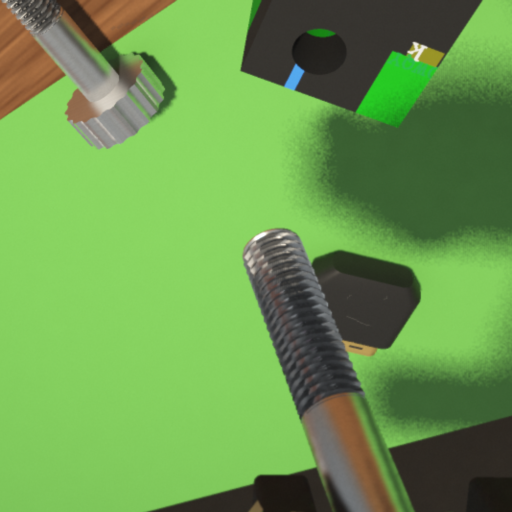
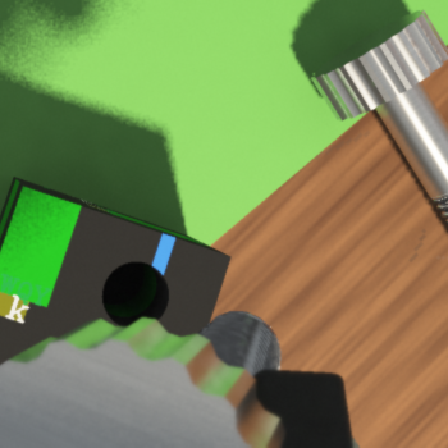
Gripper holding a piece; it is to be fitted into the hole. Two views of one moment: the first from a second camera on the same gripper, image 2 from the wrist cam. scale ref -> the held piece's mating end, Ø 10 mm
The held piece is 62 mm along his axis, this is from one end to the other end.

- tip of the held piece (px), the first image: (270, 248)
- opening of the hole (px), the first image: (319, 52)
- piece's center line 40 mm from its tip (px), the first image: (356, 469)
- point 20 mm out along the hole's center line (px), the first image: (313, 119)
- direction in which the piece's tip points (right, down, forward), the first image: [-0.25, -0.75, 0.62]
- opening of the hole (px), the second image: (135, 295)
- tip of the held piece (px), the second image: (239, 353)
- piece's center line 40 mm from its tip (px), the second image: (167, 439)
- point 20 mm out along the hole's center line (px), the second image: (155, 315)
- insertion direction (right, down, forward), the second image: [-0.13, 0.04, 0.99]
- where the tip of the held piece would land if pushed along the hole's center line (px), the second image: (166, 292)
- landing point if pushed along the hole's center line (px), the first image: (294, 52)
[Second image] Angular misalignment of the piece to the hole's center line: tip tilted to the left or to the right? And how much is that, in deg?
right, 21°
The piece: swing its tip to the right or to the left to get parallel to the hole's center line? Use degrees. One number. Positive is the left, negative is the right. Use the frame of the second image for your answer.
21
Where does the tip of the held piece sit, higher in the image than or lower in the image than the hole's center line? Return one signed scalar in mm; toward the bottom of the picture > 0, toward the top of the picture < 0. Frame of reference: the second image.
0
